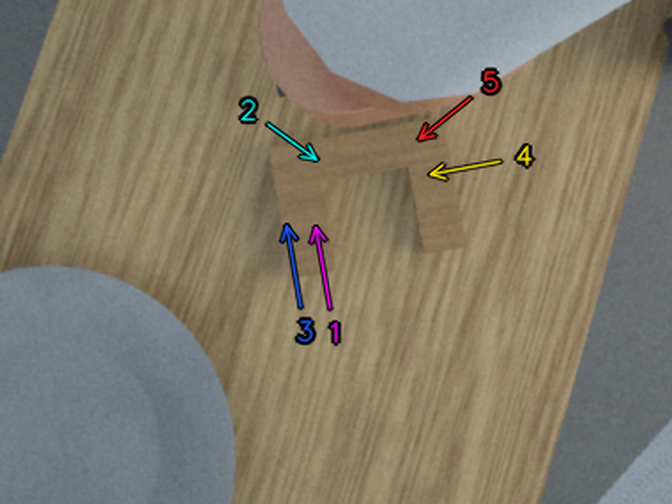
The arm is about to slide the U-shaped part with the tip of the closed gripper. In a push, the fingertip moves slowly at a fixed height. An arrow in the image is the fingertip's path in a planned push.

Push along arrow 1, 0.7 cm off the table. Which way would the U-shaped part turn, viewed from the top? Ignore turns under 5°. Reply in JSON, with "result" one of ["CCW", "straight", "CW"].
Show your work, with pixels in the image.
The push goes from [330, 308] to [315, 227].
In the image, it goes mostly up.
The center of mass is at [365, 185].
The push's line passes left of the center of mass.
Pushing up, left of the center of mass, turns it clockwise.
Answer: {"result": "CW"}
